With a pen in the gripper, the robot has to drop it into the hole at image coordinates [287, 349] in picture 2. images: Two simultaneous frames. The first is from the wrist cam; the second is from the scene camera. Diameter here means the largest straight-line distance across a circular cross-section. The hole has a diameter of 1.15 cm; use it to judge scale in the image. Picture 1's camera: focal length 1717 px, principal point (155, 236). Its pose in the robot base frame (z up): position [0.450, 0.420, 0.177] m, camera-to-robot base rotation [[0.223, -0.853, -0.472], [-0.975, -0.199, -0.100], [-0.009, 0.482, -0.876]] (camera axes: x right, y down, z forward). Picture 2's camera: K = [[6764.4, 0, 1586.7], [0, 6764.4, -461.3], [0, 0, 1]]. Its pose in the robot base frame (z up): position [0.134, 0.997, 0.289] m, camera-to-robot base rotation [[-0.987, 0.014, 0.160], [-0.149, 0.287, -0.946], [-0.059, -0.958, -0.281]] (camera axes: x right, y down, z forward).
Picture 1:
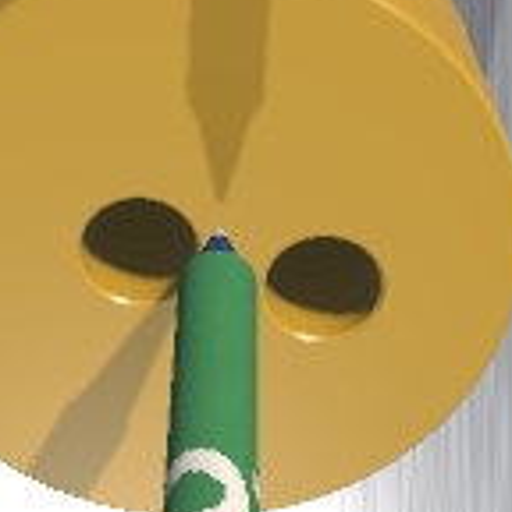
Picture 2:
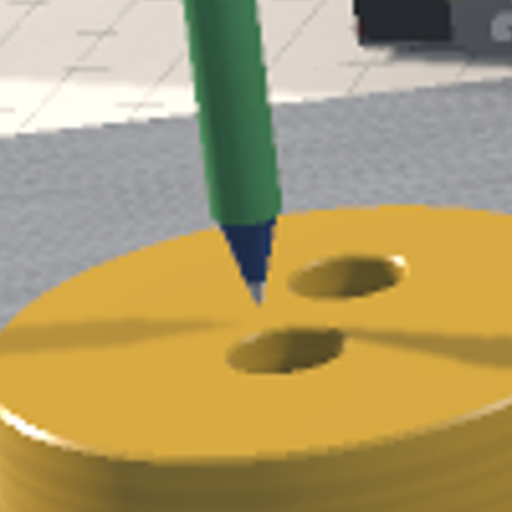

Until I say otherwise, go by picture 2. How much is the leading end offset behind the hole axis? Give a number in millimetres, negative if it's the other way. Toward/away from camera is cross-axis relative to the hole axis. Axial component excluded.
8.2

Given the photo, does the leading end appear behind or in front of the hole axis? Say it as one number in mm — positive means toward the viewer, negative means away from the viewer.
-8.2

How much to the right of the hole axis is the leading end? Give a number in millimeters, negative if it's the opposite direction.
-2.2

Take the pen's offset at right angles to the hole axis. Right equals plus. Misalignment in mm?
-2.2 mm

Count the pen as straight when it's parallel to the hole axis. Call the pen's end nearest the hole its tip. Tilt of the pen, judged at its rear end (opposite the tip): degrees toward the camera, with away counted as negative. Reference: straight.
2.2°

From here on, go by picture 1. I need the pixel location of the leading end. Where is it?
(219, 231)

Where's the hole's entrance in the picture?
(138, 252)

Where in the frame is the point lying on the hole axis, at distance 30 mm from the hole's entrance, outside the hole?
(132, 429)

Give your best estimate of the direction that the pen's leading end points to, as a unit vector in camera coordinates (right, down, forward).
[0.05, -0.48, 0.87]

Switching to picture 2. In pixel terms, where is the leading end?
(258, 302)

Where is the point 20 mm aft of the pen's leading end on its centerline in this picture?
(234, 119)

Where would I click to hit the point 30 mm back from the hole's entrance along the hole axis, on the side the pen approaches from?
(252, 65)

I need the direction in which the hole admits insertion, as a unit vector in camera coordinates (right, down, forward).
[0.06, 0.96, 0.28]

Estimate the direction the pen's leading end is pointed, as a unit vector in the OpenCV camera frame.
[0.05, 0.95, 0.32]

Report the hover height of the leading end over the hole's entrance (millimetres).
2.1

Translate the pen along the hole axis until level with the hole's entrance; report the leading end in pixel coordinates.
(260, 321)

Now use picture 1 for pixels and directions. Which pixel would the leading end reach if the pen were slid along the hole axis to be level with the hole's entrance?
(218, 221)
